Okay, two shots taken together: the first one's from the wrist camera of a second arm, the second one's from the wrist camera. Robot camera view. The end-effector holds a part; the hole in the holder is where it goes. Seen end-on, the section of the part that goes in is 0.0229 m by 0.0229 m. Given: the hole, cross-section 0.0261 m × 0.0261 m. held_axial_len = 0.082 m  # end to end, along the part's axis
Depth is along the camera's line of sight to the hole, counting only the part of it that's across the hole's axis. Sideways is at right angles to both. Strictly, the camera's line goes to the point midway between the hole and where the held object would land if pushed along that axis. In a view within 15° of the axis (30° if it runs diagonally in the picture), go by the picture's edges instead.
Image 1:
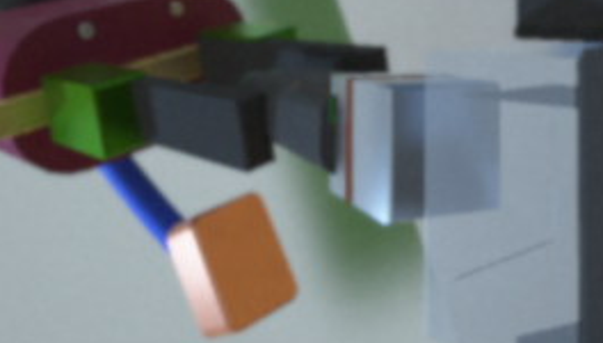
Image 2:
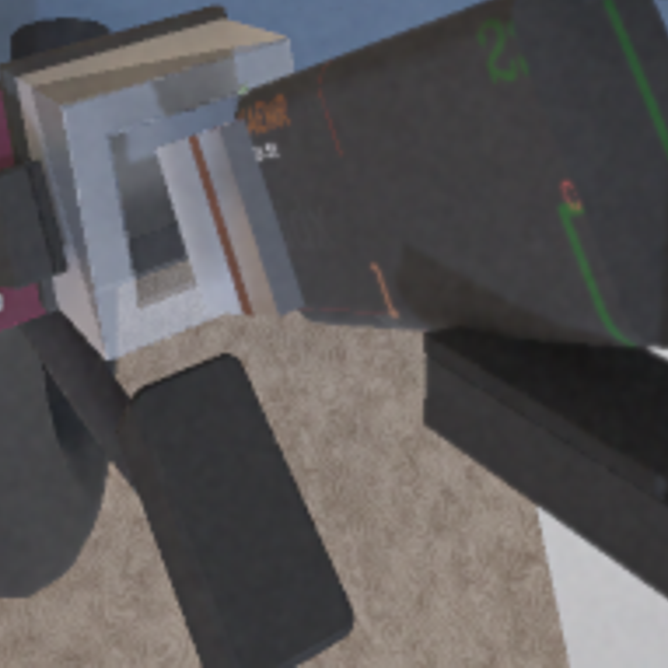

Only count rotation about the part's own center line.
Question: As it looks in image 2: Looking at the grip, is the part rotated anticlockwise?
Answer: yes
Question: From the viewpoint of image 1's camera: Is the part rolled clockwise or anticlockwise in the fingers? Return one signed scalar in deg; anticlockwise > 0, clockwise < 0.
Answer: -14
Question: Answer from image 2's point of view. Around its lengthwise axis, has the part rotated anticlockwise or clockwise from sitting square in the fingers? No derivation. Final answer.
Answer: anticlockwise
